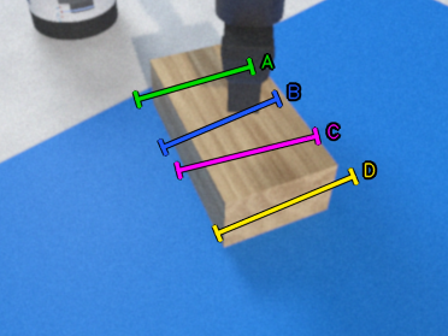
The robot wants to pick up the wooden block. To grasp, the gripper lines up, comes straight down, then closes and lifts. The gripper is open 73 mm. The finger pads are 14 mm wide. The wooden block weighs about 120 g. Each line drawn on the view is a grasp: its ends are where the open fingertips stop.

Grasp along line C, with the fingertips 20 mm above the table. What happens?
It's held firmly, and lifts cleanly.
